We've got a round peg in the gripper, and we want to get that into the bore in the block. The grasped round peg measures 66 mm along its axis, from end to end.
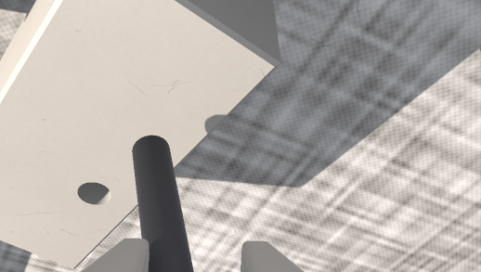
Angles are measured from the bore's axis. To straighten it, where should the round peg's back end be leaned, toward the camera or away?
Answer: It should be leaned away from the camera.
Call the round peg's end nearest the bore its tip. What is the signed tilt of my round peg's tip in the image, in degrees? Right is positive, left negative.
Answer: -8°
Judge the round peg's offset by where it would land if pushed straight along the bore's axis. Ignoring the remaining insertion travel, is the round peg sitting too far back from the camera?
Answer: No.
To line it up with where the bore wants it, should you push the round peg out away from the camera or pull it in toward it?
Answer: Push out
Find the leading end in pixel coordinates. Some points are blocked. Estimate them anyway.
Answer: (150,149)
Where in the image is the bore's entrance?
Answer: (94,193)
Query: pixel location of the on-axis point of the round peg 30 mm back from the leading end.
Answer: (168,261)
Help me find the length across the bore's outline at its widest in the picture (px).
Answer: 34 px
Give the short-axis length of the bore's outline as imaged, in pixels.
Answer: 22 px
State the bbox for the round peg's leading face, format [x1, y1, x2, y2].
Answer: [135, 136, 166, 161]
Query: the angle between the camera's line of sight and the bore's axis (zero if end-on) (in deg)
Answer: 49 degrees
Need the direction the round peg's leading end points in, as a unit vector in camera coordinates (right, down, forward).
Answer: [-0.15, -0.65, 0.75]
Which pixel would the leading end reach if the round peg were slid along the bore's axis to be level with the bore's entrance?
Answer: (153,125)
